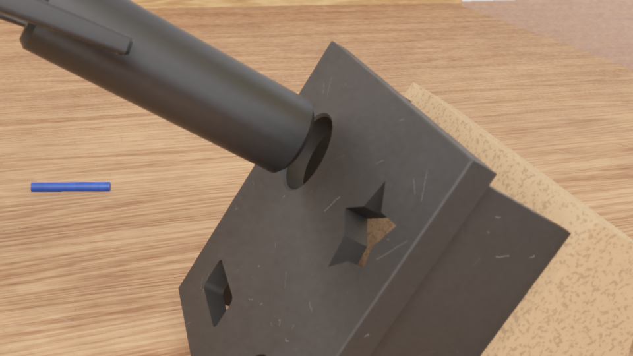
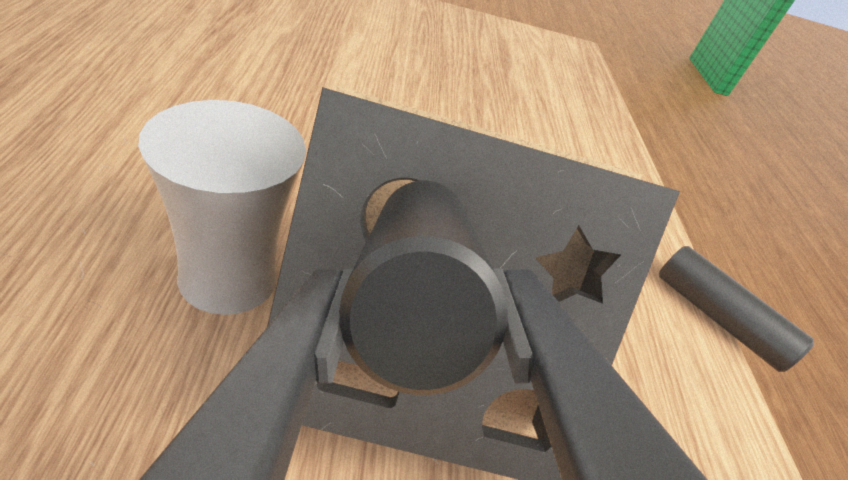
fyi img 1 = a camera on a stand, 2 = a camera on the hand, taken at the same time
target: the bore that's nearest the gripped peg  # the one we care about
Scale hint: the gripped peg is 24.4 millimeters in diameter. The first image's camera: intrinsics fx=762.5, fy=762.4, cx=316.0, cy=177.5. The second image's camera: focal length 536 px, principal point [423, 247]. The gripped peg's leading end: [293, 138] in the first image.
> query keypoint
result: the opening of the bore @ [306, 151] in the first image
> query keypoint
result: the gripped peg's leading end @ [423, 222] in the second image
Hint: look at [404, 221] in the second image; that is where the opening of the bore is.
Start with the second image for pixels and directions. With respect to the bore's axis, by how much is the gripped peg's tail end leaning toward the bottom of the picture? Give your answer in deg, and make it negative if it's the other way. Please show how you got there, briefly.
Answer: Tip at [423, 222]
50 mm back along its center line: [423, 268]
If it were straight, that would be at [423, 268]
The difference has a component of 0.0 px toward the top of the picture
At about 4.95 px/mm, that's 0.0 / 4.95 = 0.0 mm
Its tail end leans asin(0.0 / 50) = 0° that way
Answer: 0

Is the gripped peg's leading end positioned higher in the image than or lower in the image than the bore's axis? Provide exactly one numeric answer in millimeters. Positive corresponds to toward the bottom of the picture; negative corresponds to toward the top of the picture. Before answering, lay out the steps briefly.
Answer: Tip at [423, 222], bore at [404, 221]
Gap along the axis ≈ 8.1 mm
Pushed straight in, it lands at [423, 217]
Its miss has a component of 4.1 px toward the top of the picture
Scale that way ≈ 3.28 px/mm
Offset = 4.1 / 3.28 = 1.2 mm
Answer: -1.2
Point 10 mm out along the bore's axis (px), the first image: [280, 137]
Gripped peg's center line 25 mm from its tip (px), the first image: [221, 100]
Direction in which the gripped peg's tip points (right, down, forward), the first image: [0.81, 0.41, 0.42]
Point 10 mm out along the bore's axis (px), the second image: [403, 228]
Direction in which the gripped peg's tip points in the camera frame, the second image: [0.00, -0.23, 0.97]
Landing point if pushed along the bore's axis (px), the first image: [315, 149]

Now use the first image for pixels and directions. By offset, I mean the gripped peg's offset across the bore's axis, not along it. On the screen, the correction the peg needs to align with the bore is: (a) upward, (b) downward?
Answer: (b) downward

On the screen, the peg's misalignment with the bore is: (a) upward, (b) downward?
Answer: (a) upward

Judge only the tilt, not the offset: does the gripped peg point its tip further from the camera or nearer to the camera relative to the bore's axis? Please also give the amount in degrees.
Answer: 0°
